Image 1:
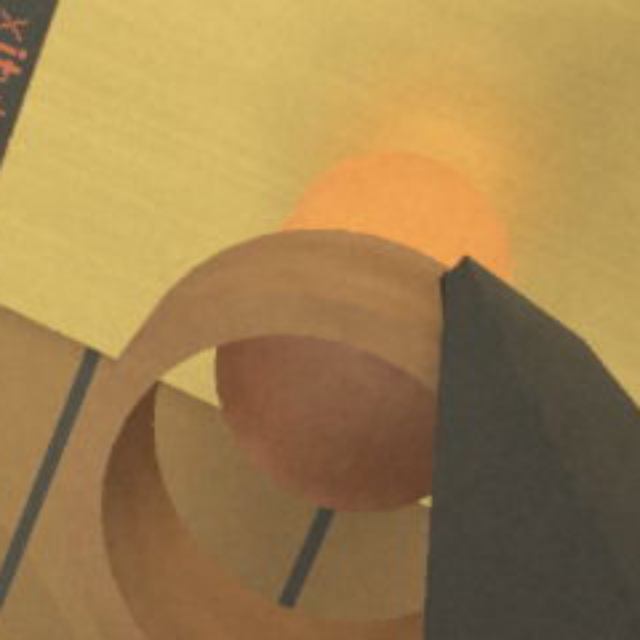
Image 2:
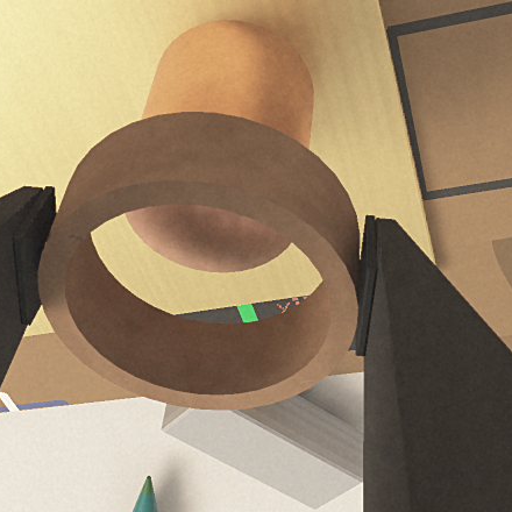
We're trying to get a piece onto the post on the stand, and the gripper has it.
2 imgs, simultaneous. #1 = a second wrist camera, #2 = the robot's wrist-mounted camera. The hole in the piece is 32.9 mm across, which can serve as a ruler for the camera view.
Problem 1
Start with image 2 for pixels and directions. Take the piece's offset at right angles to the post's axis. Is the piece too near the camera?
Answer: Yes
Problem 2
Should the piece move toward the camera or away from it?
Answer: away
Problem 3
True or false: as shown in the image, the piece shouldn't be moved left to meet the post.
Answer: False
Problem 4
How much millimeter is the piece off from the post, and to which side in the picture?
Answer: 0.9 mm to the right
